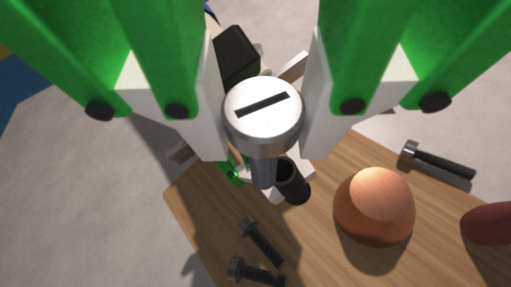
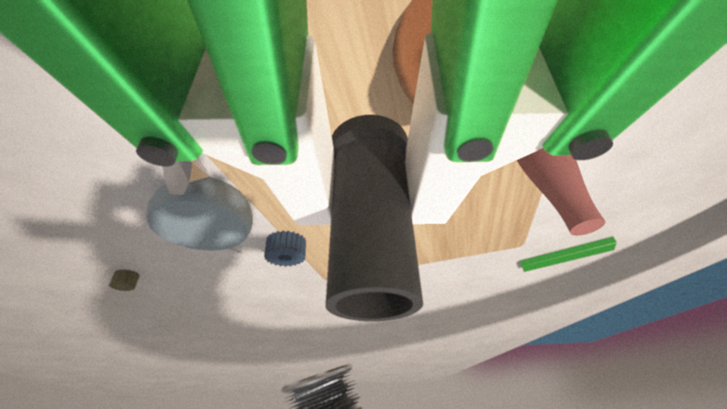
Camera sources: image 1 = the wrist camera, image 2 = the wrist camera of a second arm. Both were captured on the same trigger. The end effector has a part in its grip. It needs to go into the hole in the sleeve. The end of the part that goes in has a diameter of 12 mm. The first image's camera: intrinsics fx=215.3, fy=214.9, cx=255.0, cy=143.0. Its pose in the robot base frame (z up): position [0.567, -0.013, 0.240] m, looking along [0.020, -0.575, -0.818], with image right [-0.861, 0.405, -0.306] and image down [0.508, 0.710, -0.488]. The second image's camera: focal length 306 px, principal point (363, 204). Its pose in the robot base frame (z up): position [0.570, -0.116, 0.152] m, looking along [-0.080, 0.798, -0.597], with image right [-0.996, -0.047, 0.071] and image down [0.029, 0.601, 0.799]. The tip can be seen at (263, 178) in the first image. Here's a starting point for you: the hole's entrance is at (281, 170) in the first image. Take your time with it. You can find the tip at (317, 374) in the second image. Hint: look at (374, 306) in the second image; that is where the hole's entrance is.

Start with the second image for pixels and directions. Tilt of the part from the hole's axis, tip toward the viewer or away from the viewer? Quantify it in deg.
toward, 9 deg
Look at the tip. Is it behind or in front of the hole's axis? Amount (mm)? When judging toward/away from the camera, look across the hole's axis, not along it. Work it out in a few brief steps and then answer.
The second image: tip at (317, 374), hole at (374, 306)
The first image: tip at (263, 178), hole at (281, 170)
Let g be the gap along the axis, d the offset away from the second image's camera, and s the offset to the right in the second image
s ≈ -9.2 mm
In the second image it looks 10.2 mm out along the axis: 0.95 g + 0.32 d + 0.03 s = 10.2
In the first image it looks 1.7 mm out along the axis: 0.44 g - 0.89 d - 0.08 s = 1.7
Solving: g = 9.8 mm, d = 3.7 mm
So: behind, 3.7 mm
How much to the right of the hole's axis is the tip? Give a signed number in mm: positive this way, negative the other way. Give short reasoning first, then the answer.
Tip at (317, 374), hole at (374, 306)
Gap along the axis ≈ 9.7 mm
Pushed straight in, it lands at (321, 313)
Its miss has a component of 52.4 px to the left
Scale that way ≈ 5.7 px/mm
Offset = 52.4 / 5.7 = 9.2 mm
So: -9.2
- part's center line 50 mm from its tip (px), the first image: (262, 118)
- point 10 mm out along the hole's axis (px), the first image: (275, 163)
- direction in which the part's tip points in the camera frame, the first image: [0.04, 0.49, 0.87]
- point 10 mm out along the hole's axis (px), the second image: (376, 372)
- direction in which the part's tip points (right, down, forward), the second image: [-0.30, -0.84, 0.45]
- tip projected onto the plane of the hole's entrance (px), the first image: (269, 184)
